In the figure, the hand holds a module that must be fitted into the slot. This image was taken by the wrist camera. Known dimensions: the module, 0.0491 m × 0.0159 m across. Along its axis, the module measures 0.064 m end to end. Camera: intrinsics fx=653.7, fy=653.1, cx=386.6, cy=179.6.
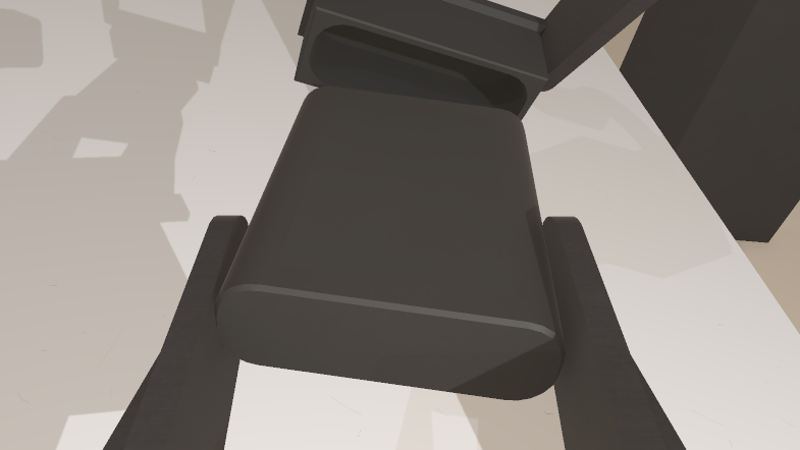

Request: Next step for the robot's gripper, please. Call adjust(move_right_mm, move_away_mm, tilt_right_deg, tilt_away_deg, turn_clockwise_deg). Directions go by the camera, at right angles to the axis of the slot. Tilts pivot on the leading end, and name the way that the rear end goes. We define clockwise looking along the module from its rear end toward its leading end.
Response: adjust(1.5, -5.2, 2, 14, 13)

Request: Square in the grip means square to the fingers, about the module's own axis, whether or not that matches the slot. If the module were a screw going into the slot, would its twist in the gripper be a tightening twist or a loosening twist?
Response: It would be a tightening twist of 6 degrees.
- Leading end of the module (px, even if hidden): (412, 128)
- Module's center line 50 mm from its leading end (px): (394, 280)
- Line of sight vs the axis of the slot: 38 degrees
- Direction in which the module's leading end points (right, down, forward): [0.09, -0.54, 0.84]
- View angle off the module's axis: 29 degrees
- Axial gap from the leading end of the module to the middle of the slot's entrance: 10 mm
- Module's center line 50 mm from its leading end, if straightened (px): (406, 329)
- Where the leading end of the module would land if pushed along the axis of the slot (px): (412, 98)
